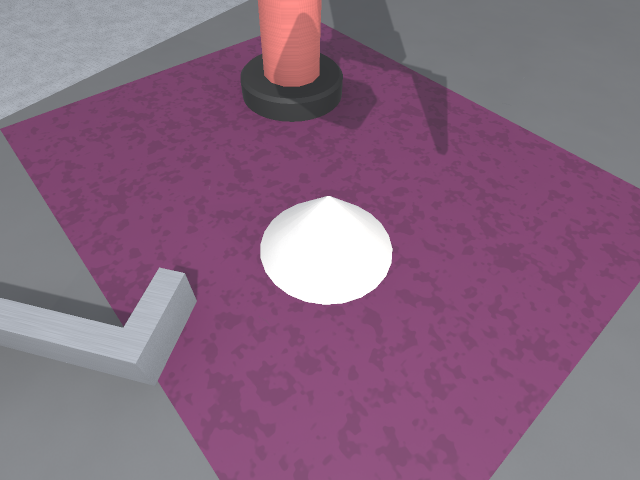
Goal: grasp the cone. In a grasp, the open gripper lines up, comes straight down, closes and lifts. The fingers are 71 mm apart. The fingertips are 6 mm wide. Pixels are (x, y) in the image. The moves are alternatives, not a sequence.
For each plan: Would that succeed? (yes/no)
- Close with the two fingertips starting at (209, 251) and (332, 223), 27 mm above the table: no
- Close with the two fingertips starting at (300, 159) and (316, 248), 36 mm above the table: no
